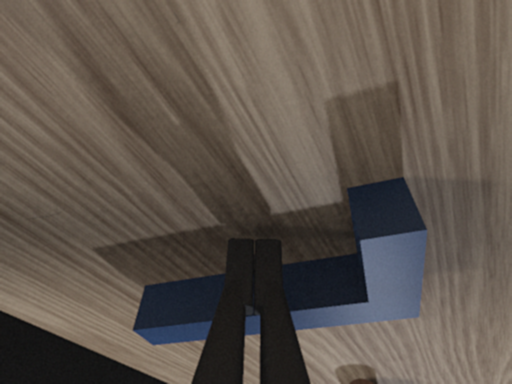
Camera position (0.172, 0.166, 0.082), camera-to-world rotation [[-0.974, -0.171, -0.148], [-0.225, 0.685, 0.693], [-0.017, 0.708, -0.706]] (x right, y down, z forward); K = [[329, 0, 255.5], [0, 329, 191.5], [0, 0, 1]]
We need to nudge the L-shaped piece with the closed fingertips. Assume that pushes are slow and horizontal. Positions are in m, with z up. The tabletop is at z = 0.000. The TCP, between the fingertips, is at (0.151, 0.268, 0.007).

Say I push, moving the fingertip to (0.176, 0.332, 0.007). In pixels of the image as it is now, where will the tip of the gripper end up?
(177, 309)

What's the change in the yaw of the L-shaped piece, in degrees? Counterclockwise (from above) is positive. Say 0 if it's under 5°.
15
